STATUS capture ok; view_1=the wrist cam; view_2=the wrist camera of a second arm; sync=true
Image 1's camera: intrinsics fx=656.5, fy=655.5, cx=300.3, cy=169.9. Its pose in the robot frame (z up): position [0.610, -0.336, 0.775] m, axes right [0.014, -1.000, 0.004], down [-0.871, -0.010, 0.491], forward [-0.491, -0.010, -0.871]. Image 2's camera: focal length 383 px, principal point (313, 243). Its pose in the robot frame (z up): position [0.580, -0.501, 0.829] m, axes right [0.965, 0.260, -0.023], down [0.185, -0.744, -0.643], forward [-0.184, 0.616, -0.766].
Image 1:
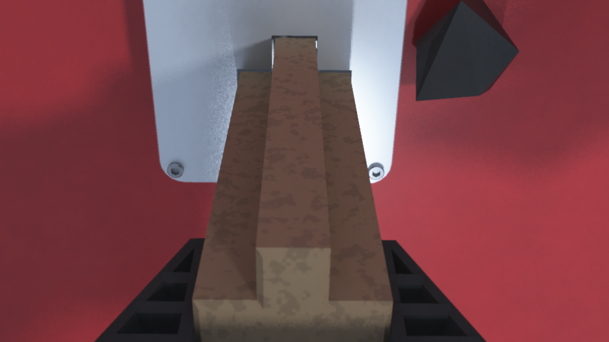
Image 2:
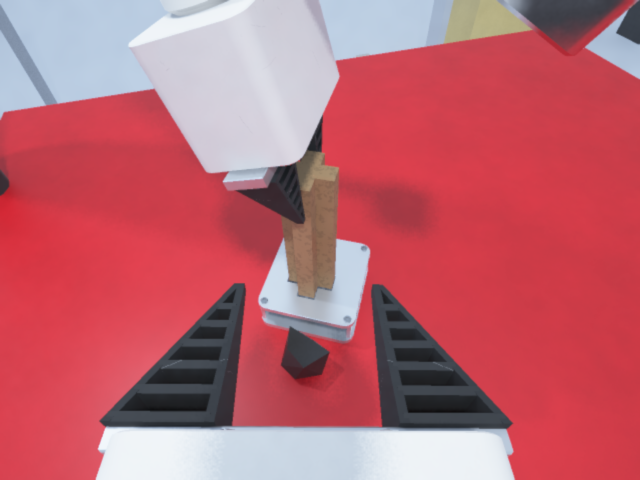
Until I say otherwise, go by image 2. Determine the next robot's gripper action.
It's lined up and straight, so guide it straight in.
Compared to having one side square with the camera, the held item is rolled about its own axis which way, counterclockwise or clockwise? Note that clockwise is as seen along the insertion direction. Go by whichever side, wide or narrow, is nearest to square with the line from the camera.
clockwise
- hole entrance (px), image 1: (294, 90)
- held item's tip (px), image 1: (294, 88)
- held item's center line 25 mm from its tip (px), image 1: (294, 122)
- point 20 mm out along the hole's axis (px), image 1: (293, 116)
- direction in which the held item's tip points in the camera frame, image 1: [0.00, -0.49, 0.87]
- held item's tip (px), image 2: (312, 279)
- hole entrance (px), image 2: (311, 278)
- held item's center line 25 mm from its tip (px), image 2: (311, 259)
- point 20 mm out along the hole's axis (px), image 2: (310, 263)
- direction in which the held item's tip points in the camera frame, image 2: [0.02, 0.64, 0.77]
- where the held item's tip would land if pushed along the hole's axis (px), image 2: (312, 279)
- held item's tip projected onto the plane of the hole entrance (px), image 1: (294, 88)
